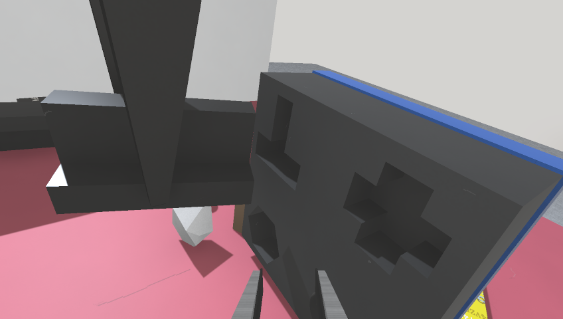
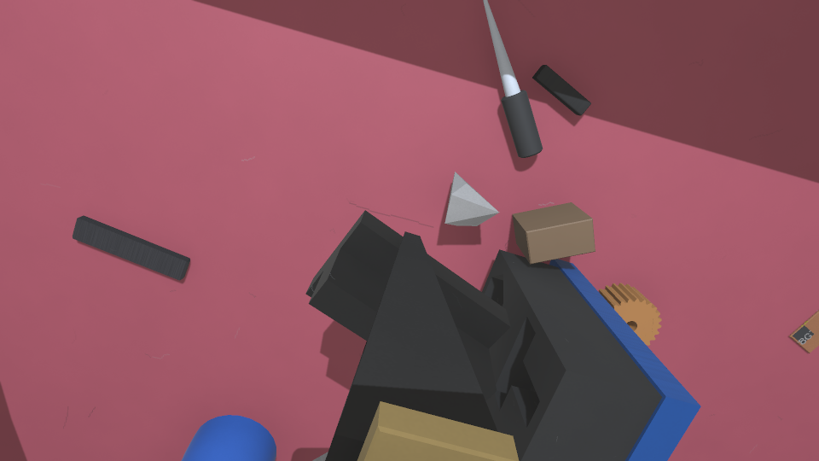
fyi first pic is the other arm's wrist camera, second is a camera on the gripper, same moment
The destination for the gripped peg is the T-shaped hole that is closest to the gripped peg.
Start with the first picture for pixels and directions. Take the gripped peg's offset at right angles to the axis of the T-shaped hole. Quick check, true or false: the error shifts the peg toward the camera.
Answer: False
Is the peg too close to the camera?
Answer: No.
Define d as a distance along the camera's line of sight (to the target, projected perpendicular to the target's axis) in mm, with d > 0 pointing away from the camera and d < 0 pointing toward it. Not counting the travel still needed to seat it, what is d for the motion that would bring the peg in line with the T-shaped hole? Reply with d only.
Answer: -1.5
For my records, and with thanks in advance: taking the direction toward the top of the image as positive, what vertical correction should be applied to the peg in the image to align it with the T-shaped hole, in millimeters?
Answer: +2.1 mm
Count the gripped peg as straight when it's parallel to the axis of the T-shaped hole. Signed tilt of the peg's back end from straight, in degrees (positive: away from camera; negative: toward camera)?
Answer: +16.8°
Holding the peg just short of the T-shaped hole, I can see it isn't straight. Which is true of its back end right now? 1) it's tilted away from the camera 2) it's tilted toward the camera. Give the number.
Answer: 1
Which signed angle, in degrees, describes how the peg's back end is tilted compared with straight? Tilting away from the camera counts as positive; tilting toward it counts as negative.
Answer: +16.8°
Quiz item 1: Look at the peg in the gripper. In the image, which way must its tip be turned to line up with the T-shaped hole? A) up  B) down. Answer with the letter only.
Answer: A
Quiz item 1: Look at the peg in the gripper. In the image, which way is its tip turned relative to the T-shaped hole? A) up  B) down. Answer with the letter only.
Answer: B
